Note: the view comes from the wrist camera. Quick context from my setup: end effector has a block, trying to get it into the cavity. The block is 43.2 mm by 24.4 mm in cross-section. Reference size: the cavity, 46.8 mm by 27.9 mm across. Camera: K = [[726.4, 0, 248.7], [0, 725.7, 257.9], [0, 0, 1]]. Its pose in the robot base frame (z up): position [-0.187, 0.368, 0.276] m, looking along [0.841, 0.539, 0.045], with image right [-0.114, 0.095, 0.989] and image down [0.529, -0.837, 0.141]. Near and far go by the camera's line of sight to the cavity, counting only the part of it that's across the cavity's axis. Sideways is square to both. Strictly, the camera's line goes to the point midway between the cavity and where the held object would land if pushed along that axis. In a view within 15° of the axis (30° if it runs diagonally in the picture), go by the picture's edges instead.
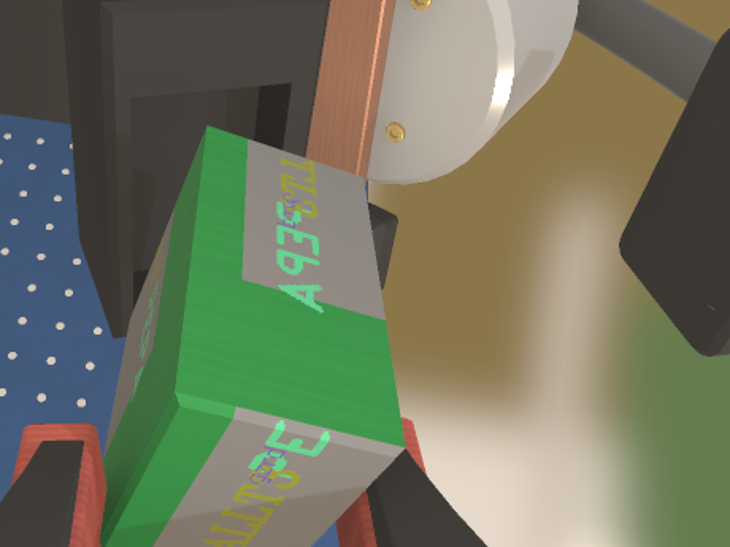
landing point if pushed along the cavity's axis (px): x=202, y=194
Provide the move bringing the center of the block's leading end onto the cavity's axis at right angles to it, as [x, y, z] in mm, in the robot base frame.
[3.0, -0.6, 1.0]
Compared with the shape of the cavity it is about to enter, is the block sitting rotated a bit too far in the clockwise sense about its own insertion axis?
Yes
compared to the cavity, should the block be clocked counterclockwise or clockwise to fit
counterclockwise
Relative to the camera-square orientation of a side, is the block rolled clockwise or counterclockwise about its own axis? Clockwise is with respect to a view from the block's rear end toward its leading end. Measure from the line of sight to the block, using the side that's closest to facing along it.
clockwise
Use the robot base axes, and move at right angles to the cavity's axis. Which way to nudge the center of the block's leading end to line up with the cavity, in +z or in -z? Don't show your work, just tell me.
+z
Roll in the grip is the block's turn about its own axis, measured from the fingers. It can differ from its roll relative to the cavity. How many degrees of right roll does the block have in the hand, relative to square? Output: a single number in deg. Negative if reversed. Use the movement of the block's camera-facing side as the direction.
19
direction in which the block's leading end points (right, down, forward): [0.02, -0.68, 0.74]
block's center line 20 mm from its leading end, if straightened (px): x=285, y=334
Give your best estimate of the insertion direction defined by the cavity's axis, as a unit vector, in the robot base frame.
[0.31, 0.85, -0.42]
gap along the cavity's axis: 17 mm
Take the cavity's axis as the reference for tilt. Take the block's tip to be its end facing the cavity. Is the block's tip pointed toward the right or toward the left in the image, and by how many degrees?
Toward the right, 22°
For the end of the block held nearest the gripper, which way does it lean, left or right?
left
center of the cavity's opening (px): x=206, y=207
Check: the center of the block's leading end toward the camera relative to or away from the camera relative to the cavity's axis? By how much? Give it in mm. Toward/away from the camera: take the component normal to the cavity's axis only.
toward, 3 mm
